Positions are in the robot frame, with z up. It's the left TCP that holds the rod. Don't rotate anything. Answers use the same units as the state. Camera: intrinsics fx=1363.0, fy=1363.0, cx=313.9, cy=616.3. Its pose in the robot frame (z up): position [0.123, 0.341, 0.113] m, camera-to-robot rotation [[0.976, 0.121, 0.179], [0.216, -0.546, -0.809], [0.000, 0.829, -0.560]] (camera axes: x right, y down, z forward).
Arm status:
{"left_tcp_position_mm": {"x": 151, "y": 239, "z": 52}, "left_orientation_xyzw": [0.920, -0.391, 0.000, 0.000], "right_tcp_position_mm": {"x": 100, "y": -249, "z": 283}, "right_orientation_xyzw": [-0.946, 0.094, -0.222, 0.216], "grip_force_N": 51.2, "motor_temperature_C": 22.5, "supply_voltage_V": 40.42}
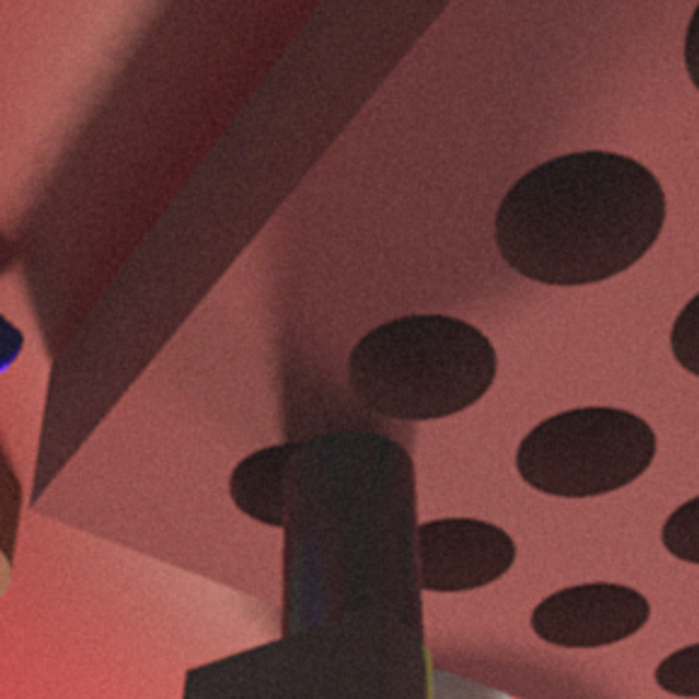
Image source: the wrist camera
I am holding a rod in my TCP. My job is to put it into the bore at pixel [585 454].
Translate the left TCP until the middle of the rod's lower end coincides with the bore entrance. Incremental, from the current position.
{"x": 23, "y": 6, "z": -2}
